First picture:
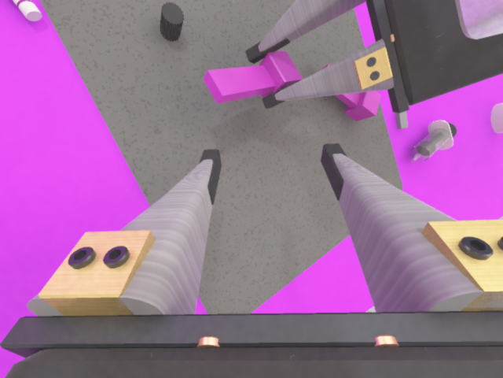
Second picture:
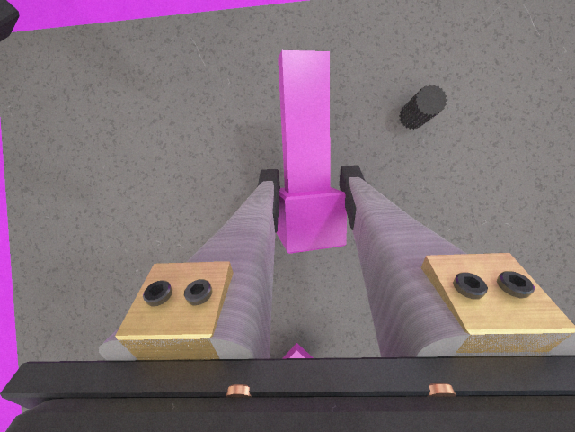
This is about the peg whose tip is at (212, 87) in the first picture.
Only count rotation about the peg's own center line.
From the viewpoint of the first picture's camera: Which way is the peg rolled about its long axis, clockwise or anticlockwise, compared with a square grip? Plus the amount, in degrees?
14.8 deg anticlockwise
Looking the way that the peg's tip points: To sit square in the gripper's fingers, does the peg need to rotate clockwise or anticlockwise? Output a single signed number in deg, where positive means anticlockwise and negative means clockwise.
14.8
